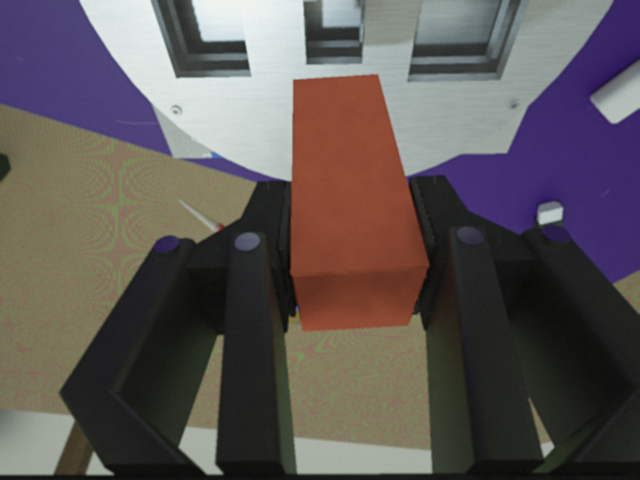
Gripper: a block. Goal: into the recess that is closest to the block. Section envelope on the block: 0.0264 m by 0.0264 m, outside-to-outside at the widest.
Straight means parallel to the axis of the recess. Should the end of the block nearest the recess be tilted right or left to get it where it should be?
right

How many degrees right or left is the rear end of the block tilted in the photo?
2° right.

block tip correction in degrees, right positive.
2

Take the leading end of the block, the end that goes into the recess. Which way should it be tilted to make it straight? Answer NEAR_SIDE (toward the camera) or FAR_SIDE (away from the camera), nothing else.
FAR_SIDE

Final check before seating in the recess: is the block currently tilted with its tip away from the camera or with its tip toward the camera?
It is tilted with its tip 2° toward the camera.

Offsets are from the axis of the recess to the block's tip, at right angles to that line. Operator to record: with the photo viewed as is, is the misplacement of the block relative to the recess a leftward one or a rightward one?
Leftward

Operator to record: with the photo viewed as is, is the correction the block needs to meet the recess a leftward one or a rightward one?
Rightward
